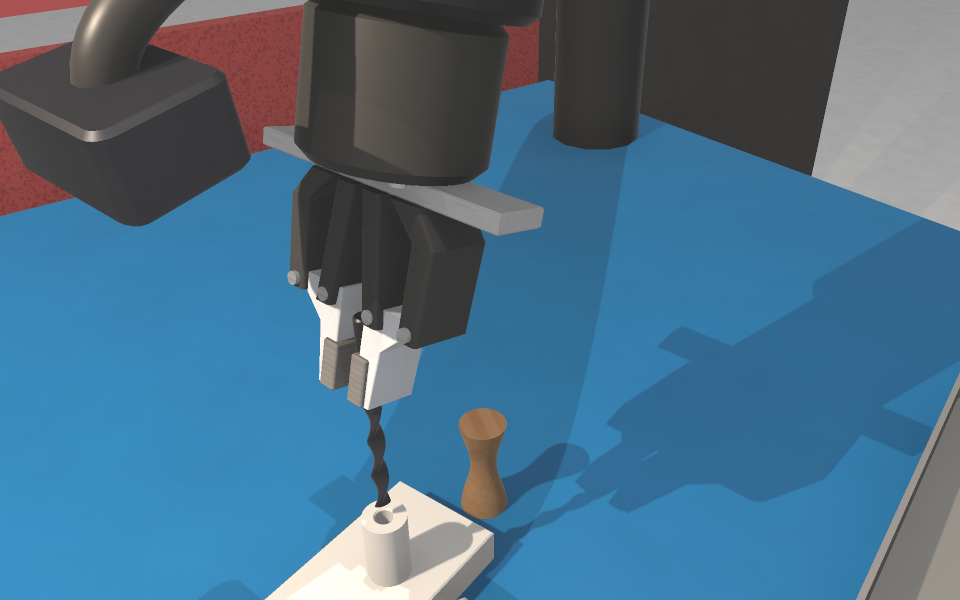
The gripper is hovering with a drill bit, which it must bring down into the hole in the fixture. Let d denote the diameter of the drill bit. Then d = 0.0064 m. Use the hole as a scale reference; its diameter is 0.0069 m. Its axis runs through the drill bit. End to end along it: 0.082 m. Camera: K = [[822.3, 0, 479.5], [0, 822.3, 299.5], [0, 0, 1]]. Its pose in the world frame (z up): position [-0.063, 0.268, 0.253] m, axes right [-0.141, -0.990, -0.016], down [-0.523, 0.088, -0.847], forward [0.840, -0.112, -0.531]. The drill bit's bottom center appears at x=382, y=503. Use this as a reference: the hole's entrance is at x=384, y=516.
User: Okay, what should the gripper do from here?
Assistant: It's lined up and straight, so slide it straight in.
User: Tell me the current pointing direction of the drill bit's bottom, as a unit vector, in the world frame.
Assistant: [0.00, 0.00, -1.00]
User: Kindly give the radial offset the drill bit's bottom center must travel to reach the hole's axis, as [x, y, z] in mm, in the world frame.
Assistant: [-0.1, 0.1, 0.0]
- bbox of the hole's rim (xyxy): [374, 509, 393, 523]
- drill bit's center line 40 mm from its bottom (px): x=373, y=418
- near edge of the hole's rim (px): x=384, y=523
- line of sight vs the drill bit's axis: 45°
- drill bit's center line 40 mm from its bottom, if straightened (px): x=373, y=418
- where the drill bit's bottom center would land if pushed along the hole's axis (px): x=384, y=515
